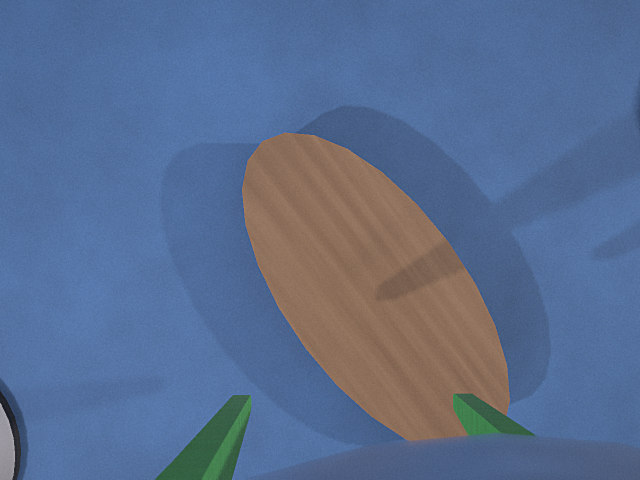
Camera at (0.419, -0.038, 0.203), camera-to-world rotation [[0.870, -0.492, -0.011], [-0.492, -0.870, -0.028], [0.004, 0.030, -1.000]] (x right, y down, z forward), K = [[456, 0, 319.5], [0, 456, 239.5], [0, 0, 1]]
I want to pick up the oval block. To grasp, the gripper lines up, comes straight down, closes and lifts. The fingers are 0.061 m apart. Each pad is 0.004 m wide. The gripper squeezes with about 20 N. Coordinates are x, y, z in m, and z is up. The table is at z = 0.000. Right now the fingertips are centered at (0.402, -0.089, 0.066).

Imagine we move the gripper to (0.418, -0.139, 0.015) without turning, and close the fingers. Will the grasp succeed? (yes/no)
no

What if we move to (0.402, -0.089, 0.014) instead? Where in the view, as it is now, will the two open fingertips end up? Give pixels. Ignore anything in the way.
(269, 353) and (415, 352)

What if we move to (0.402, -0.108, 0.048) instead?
(287, 429) and (464, 428)

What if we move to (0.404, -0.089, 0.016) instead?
(272, 353) and (420, 352)

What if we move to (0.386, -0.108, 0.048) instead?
(246, 451) and (423, 450)
